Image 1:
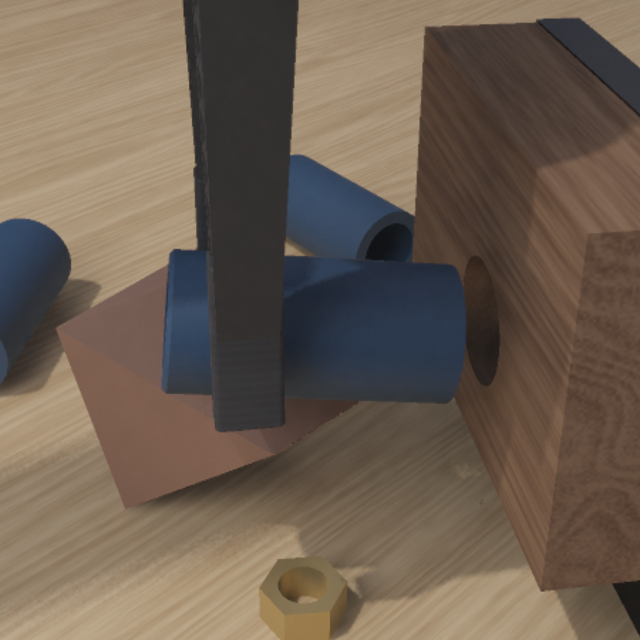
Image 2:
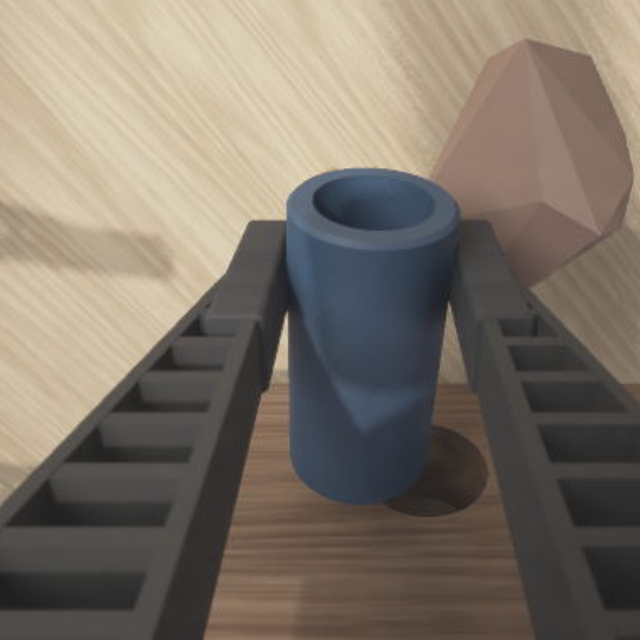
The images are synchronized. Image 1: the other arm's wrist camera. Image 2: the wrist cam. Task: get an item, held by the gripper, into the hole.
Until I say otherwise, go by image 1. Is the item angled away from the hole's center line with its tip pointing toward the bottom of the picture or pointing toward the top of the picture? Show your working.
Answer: Tip at x=446, y=333
50 mm back along its center line: x=234, y=324
If it were straight, that would be at x=234, y=350
The difference has a component of 26.6 px toward the top of the picture
At about 4.38 px/mm, that's 26.6 / 4.38 = 6.1 mm
Its rear end leans asin(6.1 / 50) = 7° that way, so its tip points toward the bottom of the picture
Answer: down

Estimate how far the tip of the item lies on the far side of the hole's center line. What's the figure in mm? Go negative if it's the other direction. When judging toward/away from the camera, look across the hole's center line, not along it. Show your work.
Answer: Image 1: tip at x=446, y=333, hole at x=479, y=320
Image 2: tip at x=358, y=446, hole at x=423, y=466
Let g be the gap along the axis, d the offset away from image 1's camera, and s the offset downward in image 1
s ≈ 2.6 mm
In image 1 it looks 7.9 mm out along the axis: 0.96 g + 0.27 d = 7.9
In image 2 it looks -15.6 mm across the axis (right is positive): 0.78 d - 0.63 s = -15.6
Solving: g = 13.3 mm, d = -17.9 mm
Answer: -17.9

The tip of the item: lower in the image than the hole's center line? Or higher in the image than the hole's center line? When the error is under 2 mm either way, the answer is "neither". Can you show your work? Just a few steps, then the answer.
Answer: Tip at x=446, y=333, hole at x=479, y=320
Gap along the axis ≈ 13.4 mm
Pushed straight in, it lands at x=501, y=329
Its miss has a component of 10.5 px toward the bottom of the picture
Scale that way ≈ 4.1 px/mm
Offset = 10.5 / 4.1 = 2.6 mm
Answer: lower

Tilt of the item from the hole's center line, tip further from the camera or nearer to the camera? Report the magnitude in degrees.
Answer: further, 1°
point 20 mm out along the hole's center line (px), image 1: x=402, y=326
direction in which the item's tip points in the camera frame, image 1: [0.99, 0.06, 0.15]
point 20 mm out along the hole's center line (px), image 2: x=426, y=403
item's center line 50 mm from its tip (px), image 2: x=369, y=270
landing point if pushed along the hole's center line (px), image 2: x=358, y=488

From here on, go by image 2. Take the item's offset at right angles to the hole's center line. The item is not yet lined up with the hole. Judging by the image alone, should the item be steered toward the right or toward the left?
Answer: Toward the right
